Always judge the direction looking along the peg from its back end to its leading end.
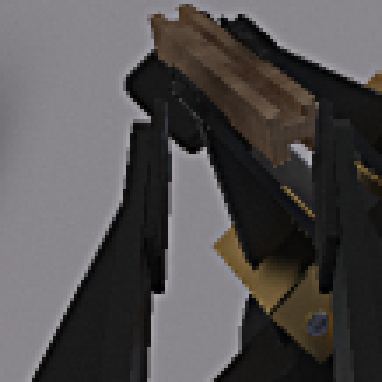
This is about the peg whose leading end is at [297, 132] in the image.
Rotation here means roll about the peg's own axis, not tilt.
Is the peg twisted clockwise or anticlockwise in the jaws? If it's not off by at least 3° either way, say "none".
anticlockwise
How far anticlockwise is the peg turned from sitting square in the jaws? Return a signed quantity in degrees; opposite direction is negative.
27
